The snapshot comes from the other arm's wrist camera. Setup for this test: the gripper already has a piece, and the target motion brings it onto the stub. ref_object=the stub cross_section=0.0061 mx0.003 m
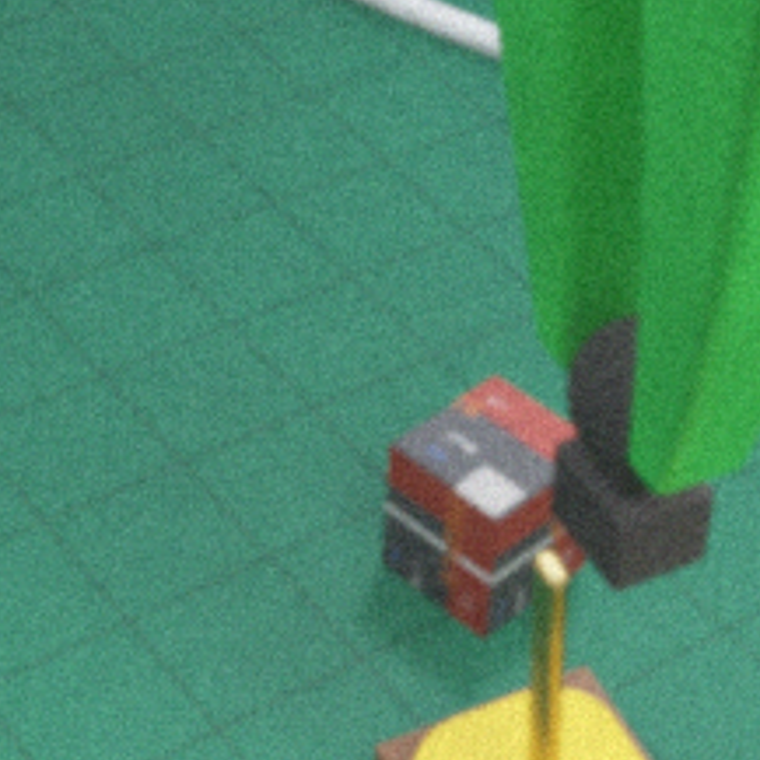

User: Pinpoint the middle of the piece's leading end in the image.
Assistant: [626, 534]
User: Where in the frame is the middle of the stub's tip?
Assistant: [551, 565]
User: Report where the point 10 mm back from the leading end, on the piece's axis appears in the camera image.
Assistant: [633, 475]
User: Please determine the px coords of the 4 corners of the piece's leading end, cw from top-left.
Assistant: [546, 509], [638, 475], [707, 559], [614, 596]
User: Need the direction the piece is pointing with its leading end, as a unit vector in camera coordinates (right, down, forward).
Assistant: [-0.01, 0.63, 0.78]
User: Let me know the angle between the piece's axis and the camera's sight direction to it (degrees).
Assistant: 45 degrees
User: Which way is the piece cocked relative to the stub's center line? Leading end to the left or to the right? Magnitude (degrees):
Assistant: left, 2 degrees
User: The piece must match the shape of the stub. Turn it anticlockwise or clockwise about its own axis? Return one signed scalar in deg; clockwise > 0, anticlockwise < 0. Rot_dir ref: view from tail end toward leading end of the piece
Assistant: 2
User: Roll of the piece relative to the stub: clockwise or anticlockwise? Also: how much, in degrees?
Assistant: anticlockwise, 2 degrees
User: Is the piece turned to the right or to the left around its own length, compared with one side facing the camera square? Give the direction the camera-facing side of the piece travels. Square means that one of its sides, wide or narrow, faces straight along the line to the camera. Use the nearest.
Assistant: right
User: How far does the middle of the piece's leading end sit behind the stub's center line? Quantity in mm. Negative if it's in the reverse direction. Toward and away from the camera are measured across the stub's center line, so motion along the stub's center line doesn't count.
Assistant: -2.3
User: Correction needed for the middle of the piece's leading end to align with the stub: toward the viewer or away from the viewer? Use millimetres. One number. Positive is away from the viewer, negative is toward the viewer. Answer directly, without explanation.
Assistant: 2.3
